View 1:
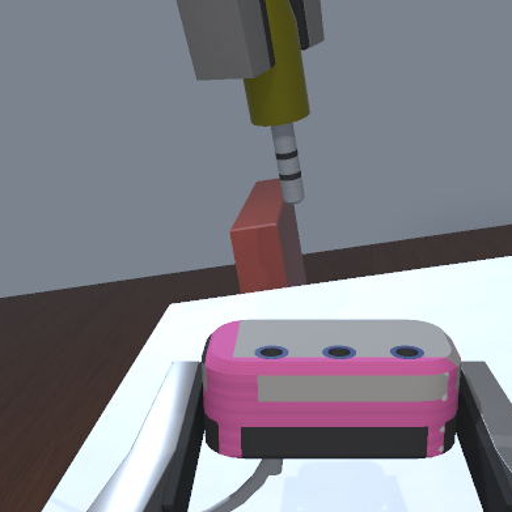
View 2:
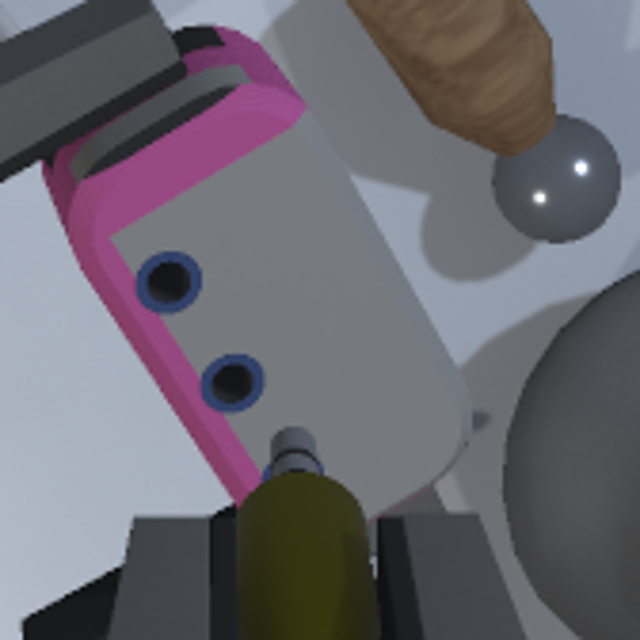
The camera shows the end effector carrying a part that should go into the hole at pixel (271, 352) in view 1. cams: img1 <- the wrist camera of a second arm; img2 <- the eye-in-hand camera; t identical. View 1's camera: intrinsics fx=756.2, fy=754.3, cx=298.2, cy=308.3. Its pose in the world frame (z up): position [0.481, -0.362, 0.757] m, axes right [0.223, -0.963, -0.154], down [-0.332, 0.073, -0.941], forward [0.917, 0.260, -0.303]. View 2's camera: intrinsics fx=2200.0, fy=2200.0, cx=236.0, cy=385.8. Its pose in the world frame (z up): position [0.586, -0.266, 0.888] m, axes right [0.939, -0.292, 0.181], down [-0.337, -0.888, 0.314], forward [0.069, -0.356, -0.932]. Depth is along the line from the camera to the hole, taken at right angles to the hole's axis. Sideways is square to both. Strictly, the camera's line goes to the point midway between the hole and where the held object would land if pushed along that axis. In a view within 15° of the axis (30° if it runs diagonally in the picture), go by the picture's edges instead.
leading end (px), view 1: [294, 201]
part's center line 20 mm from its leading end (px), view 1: [273, 77]
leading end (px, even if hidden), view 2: [293, 444]
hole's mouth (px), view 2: [168, 282]
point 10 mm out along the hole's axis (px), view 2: [193, 333]
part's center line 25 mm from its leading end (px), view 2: [306, 611]
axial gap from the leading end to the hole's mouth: 25.7 mm
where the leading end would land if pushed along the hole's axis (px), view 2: [218, 301]
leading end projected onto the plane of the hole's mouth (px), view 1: [294, 346]
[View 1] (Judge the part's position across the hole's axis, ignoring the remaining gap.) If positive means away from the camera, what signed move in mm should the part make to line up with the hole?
-2.6 mm
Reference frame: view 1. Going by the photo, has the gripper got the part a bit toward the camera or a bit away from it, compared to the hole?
A bit away from the camera, 2.6 mm.
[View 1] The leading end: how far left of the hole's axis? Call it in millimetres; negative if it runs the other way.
-4.1
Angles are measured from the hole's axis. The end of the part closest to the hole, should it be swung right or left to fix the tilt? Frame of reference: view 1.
It should be swung left.
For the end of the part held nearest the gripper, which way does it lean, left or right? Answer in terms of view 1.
left
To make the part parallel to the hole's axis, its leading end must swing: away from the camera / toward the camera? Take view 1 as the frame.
toward
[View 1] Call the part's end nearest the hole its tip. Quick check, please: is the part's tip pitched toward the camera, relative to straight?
No
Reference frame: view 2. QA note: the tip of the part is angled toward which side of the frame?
Right
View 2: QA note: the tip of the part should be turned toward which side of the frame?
Left
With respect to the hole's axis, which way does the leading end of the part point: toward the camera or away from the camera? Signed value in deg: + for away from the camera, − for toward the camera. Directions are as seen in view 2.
+8
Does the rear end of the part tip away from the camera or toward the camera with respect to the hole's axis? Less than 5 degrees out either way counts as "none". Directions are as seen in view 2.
toward
